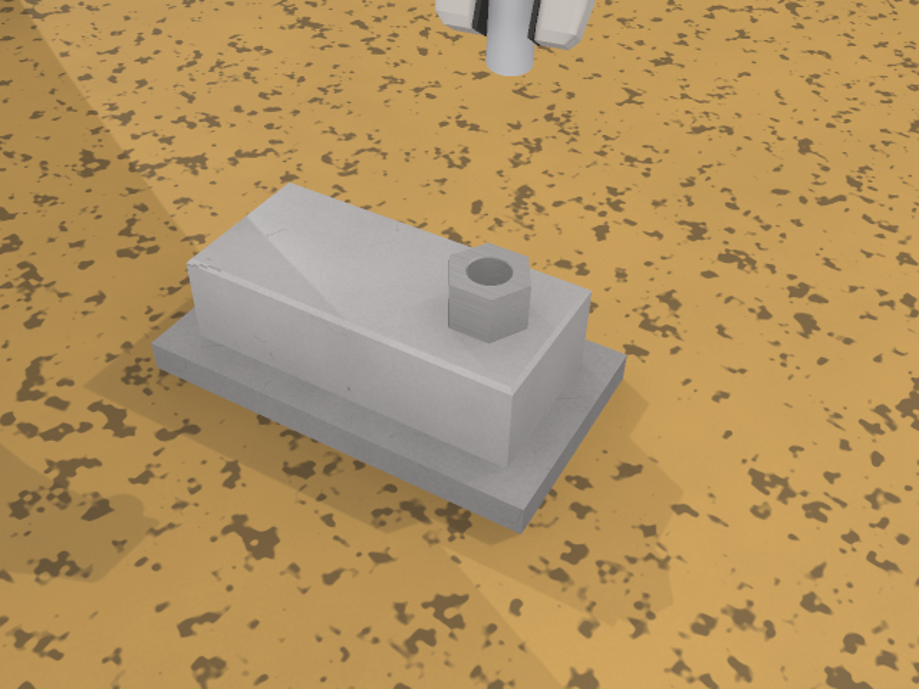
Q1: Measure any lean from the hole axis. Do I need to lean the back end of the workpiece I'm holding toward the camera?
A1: No.
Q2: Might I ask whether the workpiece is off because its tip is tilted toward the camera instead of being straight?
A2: No
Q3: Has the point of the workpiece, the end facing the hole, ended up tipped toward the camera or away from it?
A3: Away from it
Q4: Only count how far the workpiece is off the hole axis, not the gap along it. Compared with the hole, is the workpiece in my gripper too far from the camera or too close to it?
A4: It's too far from the camera.
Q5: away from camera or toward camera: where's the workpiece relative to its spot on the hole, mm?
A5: away from camera, 2.9 mm
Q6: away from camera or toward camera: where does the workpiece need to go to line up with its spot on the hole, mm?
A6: toward camera, 2.9 mm
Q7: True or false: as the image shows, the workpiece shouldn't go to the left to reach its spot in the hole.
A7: False
